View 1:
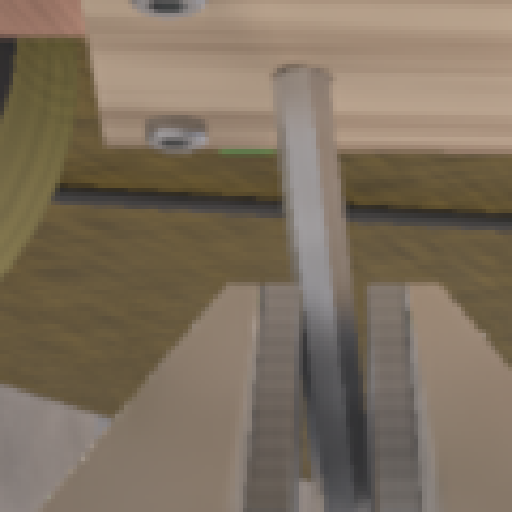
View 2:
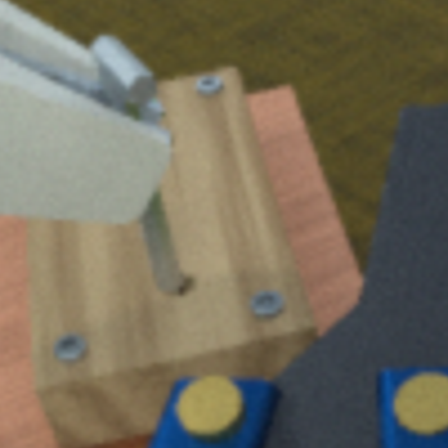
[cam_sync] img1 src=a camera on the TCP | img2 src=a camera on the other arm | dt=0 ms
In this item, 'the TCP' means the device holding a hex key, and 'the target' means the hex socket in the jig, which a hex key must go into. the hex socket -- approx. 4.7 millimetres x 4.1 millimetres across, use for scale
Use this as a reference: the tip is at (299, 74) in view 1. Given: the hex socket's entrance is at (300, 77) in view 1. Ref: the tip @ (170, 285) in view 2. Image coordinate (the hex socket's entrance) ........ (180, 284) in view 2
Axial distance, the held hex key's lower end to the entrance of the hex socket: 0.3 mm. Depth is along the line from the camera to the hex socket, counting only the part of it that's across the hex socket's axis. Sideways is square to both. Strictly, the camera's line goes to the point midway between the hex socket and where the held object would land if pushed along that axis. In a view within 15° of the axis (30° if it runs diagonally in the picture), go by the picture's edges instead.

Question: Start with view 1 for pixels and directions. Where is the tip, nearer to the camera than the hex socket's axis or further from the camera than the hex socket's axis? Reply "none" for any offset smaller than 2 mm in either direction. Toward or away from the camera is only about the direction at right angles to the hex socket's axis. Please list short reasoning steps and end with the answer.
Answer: View 1: tip at (299, 74), hex socket at (300, 77)
View 2: tip at (170, 285), hex socket at (180, 284)
Let g be the gap along the axis, d the offset away from view 1's camera, and s the offset to the right in view 1
s ≈ -0.1 mm
In view 1 it looks -0.2 mm out along the axis: 0.94 g + 0.34 d = -0.2
In view 2 it looks -1.4 mm across the axis (right is positive): 1.0 d + 0.02 s = -1.4
Solving: g = 0.3 mm, d = -1.4 mm
So: none
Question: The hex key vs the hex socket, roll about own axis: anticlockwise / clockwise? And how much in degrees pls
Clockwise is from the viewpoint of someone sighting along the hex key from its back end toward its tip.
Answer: Hard to tell from this view: somewhere between 9 deg clockwise and 25 deg anticlockwise. I'd look again from closer, or from another side.
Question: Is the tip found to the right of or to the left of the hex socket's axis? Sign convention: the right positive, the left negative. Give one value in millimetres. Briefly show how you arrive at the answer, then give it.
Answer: Tip at (299, 74), hex socket at (300, 77)
Gap along the axis ≈ 0.3 mm
Pushed straight in, it lands at (299, 70)
Its miss has a component of 1.3 px to the left
Scale that way ≈ 14.54 px/mm
Offset = 1.3 / 14.54 = 0.1 mm
So: -0.1
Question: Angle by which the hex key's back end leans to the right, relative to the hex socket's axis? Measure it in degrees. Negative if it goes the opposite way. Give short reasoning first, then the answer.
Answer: Tip at (299, 74)
20 mm back along its center line: (329, 359)
If it were straight, that would be at (298, 360)
The difference has a component of 31.5 px to the right
At about 15.11 px/mm, that's 31.5 / 15.11 = 2.1 mm
Its back end leans asin(2.1 / 20) = 6° that way, so its tip points to the left
So: 6
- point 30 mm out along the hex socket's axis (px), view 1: (299, 509)
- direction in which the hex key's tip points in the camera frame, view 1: [-0.10, -0.97, 0.23]
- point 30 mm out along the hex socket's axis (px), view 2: (133, 105)
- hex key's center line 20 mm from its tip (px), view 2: (137, 162)
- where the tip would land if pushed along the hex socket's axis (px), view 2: (171, 287)
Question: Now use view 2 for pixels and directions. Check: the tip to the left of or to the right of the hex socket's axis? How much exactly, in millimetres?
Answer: 1.4 mm left
